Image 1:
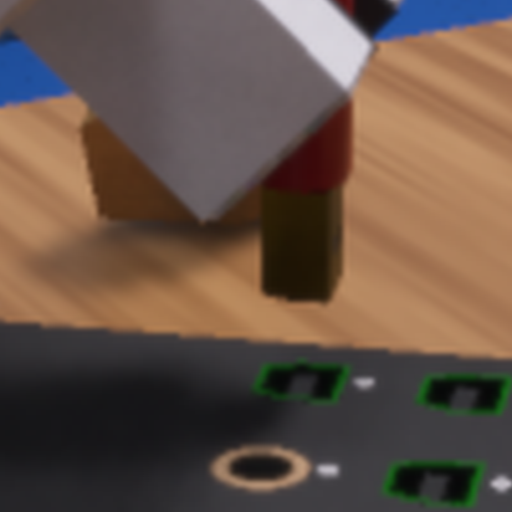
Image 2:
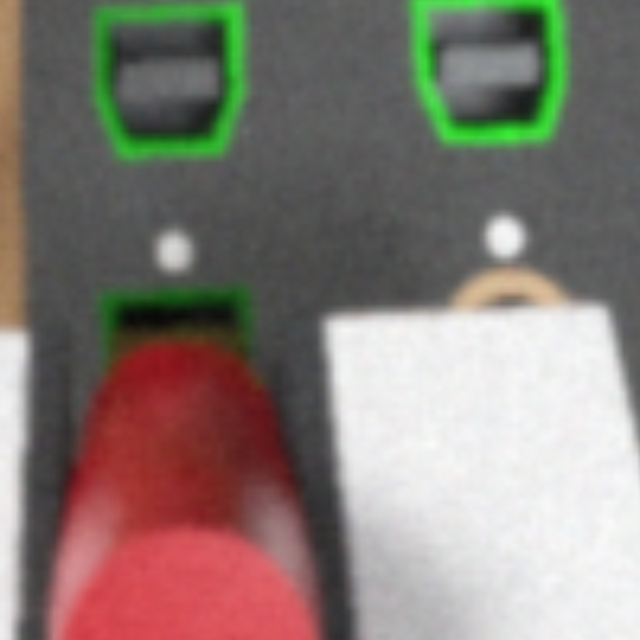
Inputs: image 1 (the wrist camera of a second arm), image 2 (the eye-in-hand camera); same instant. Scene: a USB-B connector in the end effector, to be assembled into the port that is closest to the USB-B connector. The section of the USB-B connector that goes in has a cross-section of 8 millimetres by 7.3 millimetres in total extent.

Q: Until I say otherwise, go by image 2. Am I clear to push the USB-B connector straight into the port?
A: Yes. It's lined up and straight, so slide it straight in.
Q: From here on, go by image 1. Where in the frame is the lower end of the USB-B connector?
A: (301, 287)
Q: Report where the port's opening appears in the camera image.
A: (301, 381)
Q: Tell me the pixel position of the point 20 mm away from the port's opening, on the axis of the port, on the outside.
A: (301, 198)
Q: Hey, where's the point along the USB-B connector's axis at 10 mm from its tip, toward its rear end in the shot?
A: (301, 194)
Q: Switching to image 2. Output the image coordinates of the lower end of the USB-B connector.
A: (179, 400)
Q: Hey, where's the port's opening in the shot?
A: (177, 367)
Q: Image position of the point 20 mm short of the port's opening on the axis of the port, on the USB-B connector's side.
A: (179, 435)
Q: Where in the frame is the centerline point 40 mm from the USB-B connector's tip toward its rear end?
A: (184, 593)
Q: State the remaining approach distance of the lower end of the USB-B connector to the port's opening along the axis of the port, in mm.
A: 10.3 mm
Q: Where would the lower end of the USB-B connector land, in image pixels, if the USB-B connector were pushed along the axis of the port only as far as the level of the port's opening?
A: (178, 367)
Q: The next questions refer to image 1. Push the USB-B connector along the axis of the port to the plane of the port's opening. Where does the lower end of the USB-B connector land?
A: (301, 381)
